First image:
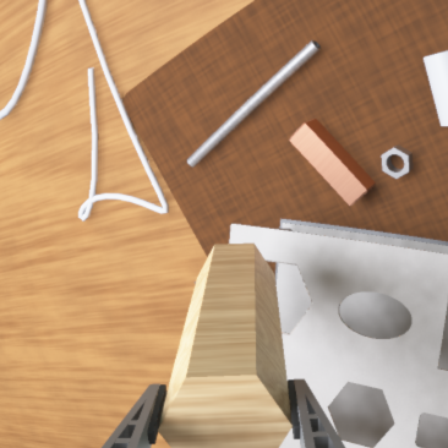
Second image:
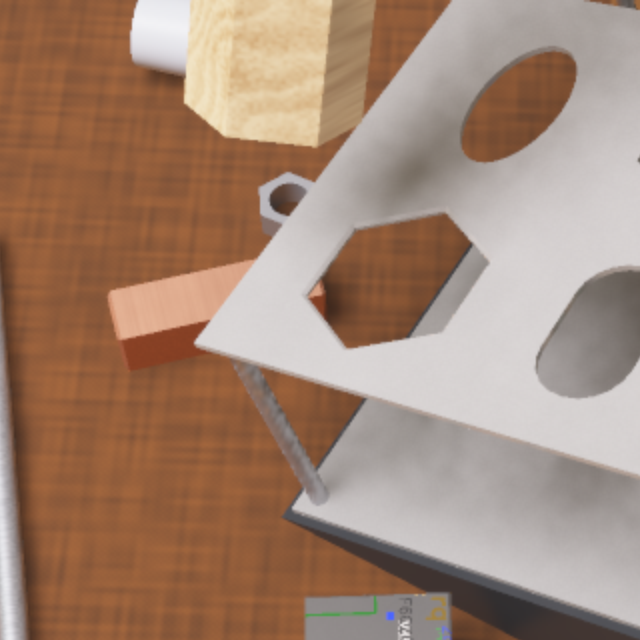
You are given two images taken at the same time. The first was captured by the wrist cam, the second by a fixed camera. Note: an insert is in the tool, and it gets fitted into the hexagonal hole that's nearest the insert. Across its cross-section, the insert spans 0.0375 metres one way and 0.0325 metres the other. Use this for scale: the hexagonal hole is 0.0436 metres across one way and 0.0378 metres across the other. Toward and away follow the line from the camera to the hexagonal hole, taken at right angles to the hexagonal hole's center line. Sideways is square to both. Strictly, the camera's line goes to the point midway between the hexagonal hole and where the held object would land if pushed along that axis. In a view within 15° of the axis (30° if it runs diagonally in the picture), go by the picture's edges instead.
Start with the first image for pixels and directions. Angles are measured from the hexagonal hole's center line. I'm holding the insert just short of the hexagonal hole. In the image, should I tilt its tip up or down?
Down

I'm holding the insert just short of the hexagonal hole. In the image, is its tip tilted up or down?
Up

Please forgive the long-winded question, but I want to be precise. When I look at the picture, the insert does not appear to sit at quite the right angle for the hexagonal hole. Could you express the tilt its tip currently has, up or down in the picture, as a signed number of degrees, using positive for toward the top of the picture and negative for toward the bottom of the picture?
+17.6°

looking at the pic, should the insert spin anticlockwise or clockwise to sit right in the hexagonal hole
clockwise

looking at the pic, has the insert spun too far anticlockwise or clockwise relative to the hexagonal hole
anticlockwise

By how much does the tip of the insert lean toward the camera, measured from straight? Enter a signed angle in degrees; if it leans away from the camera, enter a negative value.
-26.0°

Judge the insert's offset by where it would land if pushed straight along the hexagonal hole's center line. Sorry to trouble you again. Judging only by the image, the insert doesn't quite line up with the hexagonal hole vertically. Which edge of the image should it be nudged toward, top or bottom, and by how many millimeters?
Bottom, 14.3 mm

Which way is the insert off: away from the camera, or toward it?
toward
